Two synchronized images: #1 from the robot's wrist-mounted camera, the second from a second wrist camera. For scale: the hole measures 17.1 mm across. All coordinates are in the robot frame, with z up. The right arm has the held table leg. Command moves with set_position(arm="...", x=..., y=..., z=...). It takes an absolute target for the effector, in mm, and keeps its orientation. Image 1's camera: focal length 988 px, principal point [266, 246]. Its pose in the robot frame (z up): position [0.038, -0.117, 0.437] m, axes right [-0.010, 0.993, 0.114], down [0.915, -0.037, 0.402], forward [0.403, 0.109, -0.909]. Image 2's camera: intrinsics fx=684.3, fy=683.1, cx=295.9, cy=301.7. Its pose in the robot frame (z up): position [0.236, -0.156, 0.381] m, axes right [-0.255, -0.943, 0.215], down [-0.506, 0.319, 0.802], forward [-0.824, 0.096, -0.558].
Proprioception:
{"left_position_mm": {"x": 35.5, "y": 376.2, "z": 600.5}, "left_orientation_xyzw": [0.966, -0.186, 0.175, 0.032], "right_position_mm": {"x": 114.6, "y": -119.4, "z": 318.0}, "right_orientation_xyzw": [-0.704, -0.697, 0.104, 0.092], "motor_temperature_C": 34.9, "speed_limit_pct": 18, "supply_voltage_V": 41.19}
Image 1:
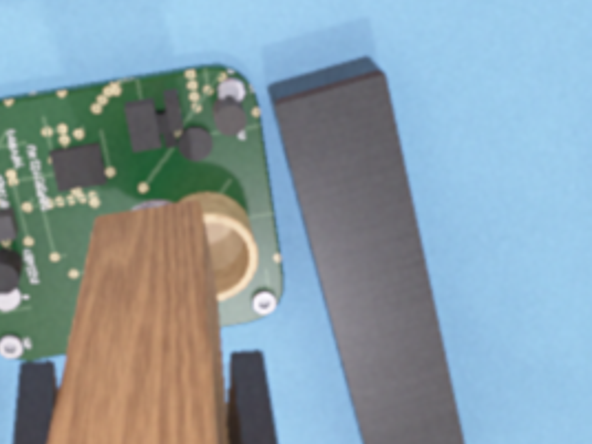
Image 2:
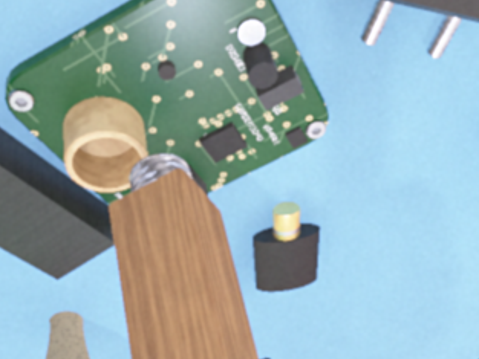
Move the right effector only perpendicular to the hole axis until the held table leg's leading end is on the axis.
set_position(arm="right", x=121.7, y=-108.7, z=318.0)
